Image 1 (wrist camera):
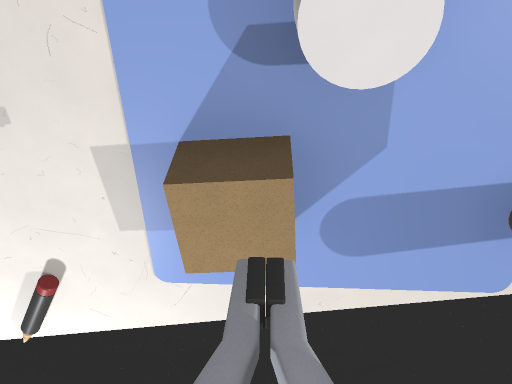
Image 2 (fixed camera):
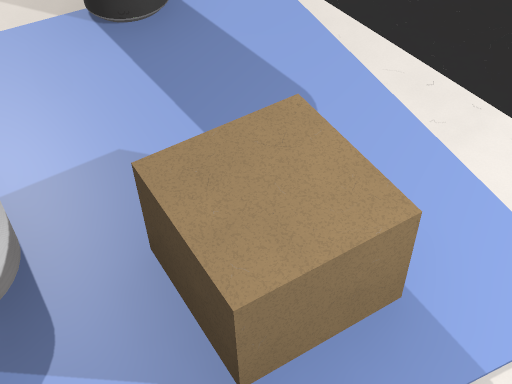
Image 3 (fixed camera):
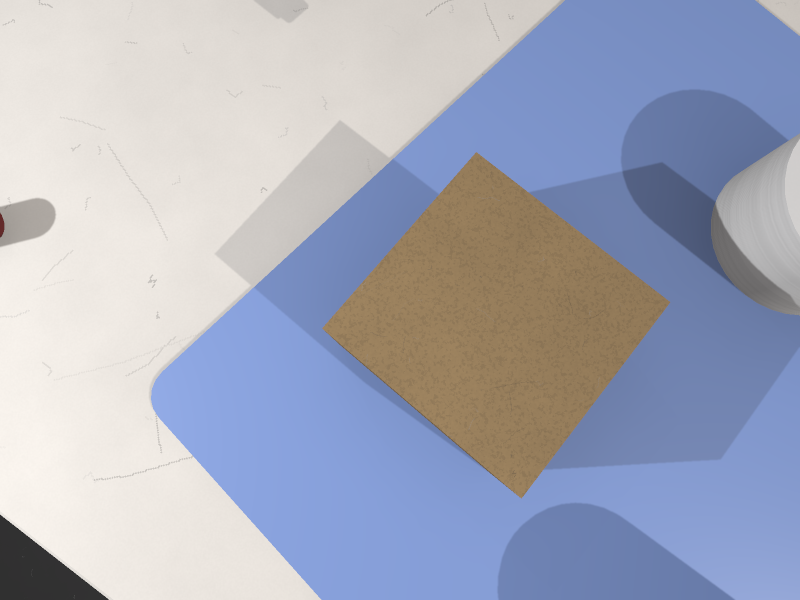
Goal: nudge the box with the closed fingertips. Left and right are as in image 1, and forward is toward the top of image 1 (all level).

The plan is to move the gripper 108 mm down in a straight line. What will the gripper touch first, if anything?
Nothing
